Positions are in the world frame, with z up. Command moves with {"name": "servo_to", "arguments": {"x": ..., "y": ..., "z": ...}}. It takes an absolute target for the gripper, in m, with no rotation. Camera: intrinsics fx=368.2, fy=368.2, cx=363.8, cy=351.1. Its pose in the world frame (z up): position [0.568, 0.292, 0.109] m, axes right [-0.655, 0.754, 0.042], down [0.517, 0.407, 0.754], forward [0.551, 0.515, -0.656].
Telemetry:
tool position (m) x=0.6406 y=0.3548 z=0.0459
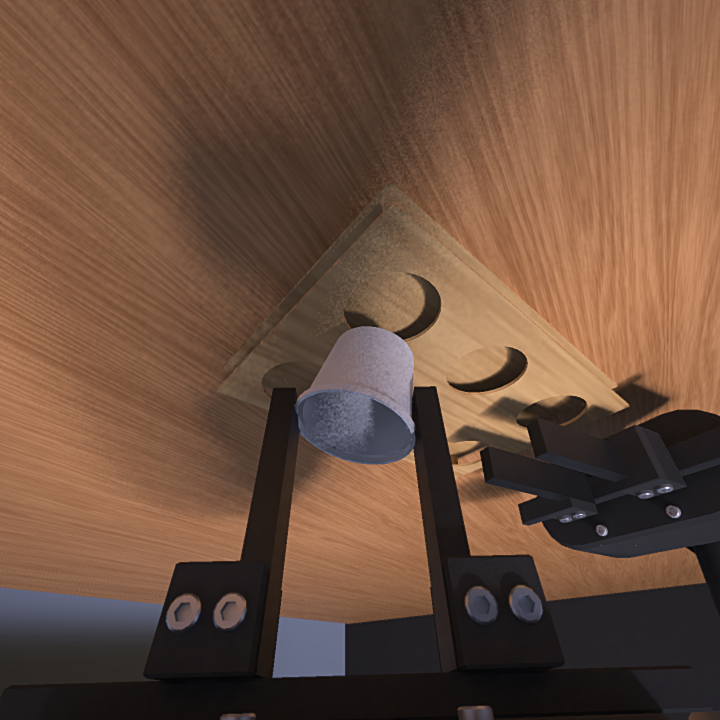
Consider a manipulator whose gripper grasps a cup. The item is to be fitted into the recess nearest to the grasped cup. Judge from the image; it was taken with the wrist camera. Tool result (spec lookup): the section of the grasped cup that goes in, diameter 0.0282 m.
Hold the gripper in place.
{"name": "servo_to", "arguments": {"x": 0.6406, "y": 0.3548, "z": 0.0459}}
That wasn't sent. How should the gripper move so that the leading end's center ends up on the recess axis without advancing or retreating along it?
{"name": "servo_to", "arguments": {"x": 0.6283, "y": 0.3535, "z": 0.0459}}
